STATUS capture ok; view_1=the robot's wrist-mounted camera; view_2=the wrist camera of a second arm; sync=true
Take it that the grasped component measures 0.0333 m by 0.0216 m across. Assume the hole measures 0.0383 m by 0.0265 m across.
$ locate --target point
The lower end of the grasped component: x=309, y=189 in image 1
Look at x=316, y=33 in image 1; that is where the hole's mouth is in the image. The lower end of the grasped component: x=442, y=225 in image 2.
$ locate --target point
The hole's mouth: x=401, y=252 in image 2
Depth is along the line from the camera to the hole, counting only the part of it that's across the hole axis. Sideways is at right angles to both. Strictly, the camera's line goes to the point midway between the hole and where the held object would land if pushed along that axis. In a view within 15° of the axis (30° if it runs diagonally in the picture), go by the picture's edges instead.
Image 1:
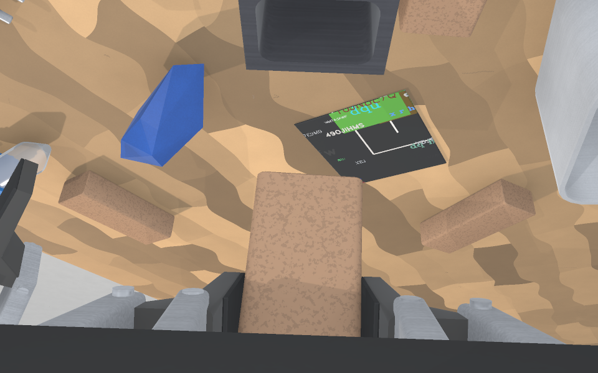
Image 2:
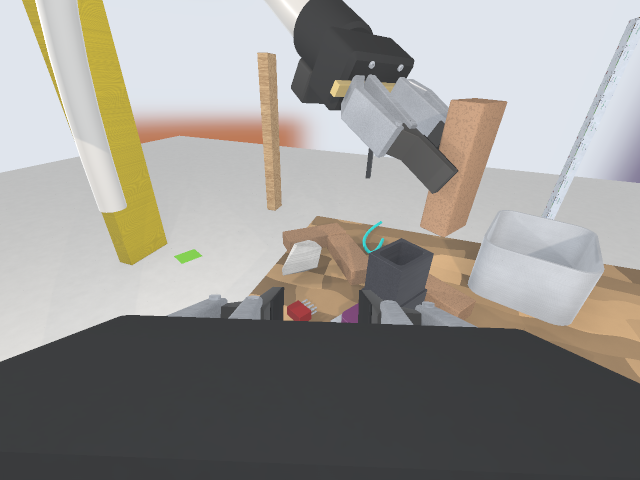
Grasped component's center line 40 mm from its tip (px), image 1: x=301, y=309
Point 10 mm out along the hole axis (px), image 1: x=315, y=56
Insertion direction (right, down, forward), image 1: [0.05, -0.86, 0.51]
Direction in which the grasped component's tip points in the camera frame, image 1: [0.07, -0.87, 0.48]
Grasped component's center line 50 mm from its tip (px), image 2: x=461, y=161
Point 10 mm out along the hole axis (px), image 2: x=403, y=243
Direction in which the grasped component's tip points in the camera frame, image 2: [-0.03, 0.85, 0.52]
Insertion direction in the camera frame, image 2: [-0.03, 0.87, 0.49]
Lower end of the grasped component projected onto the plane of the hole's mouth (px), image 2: x=431, y=268
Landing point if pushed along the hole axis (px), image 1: x=313, y=96

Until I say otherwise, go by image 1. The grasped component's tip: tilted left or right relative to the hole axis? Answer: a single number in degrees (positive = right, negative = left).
+1.4

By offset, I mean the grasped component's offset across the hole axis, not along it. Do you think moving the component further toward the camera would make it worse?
No

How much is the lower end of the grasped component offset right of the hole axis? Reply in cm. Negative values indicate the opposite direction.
-0.03

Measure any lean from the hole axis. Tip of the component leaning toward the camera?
Yes

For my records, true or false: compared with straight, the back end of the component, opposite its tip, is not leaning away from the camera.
False

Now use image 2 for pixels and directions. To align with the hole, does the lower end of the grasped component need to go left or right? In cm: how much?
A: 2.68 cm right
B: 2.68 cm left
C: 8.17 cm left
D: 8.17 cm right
B

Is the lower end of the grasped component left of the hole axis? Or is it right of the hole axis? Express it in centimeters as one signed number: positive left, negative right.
-2.68
